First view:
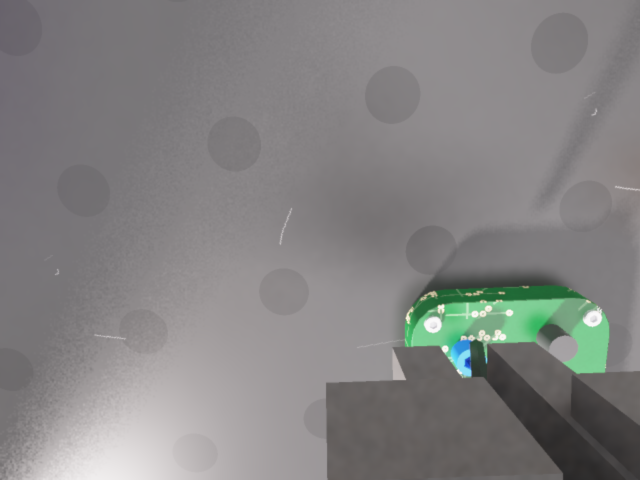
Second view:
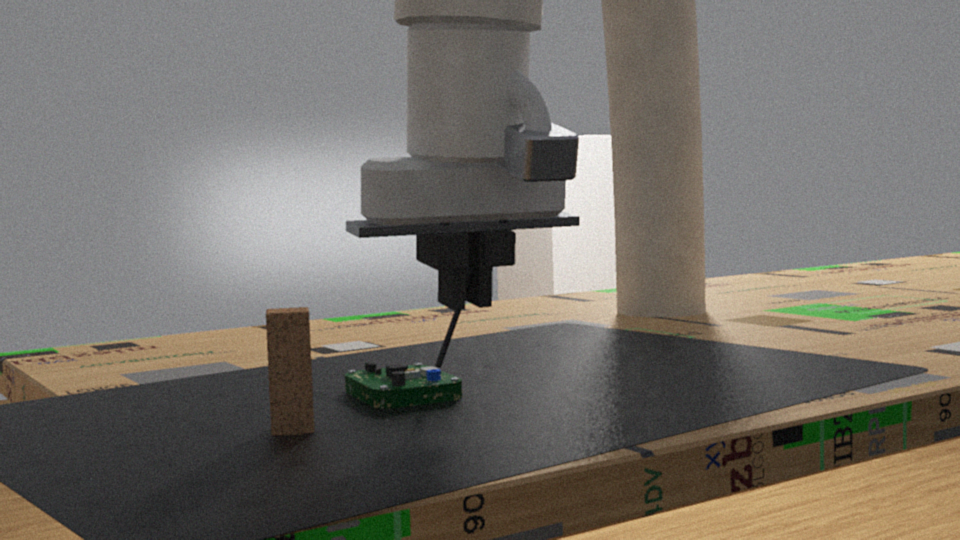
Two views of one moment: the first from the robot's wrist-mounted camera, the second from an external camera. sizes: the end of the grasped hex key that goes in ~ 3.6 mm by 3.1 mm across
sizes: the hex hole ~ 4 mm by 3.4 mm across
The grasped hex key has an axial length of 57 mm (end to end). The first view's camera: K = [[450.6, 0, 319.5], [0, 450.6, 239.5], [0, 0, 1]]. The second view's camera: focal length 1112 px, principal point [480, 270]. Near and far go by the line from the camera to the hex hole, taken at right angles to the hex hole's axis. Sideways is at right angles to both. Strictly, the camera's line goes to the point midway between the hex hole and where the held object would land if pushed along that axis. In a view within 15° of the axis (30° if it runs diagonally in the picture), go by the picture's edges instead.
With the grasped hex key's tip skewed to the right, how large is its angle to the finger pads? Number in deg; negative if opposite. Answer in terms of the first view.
17
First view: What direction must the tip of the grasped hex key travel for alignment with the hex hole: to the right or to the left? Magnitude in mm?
Left, 3.3 mm
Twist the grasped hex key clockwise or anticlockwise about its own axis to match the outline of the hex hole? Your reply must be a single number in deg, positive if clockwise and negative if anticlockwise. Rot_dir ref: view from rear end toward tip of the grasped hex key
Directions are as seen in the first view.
0
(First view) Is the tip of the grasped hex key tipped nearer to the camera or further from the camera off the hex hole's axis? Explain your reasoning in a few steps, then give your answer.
Tip at [476, 345]
20 mm back along its center line: [478, 368]
If it were straight, that would be at [509, 391]
The difference has a component of 30.5 px nearer to the camera
At about 4.33 px/mm, that's 30.5 / 4.33 = 7.0 mm
Its rear end leans asin(7.0 / 20) = 20° that way, so its tip points further from the camera
So: Further
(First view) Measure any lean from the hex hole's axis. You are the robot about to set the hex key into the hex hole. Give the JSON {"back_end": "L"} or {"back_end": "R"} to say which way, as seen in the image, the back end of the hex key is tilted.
{"back_end": "L"}
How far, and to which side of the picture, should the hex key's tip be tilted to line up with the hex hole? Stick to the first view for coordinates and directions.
7° to the left
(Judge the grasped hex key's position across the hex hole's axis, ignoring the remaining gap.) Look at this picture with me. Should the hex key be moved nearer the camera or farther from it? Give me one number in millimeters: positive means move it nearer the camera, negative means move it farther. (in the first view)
-5.2 mm
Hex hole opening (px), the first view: [471, 362]
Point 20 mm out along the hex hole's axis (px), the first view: [502, 409]
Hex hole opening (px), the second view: [433, 370]
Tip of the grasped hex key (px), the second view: [437, 367]
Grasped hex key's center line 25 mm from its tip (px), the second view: [452, 325]
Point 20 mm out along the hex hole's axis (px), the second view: [432, 334]
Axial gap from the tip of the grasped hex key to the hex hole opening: 2.7 mm
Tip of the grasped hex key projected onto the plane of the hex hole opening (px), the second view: [437, 371]
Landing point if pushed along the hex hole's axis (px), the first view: [472, 340]
